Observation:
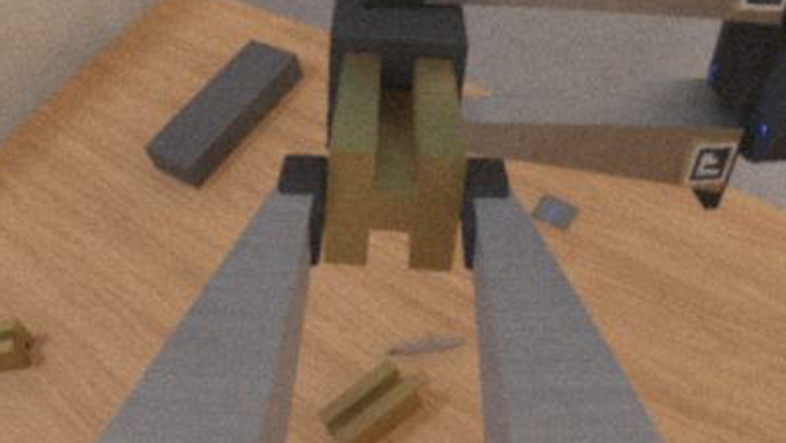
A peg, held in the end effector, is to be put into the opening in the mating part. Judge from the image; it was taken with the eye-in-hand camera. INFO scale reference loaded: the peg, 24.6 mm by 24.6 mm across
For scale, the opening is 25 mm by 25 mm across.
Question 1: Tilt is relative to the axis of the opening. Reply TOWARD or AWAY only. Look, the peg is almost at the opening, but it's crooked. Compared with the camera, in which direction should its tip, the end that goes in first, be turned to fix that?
TOWARD
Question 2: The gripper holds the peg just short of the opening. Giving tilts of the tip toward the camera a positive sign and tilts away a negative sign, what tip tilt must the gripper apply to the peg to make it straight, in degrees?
+9°
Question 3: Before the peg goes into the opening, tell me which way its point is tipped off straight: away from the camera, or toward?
Away
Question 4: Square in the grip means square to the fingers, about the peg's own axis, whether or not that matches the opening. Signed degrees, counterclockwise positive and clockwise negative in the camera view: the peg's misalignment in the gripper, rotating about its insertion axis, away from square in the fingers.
-4°
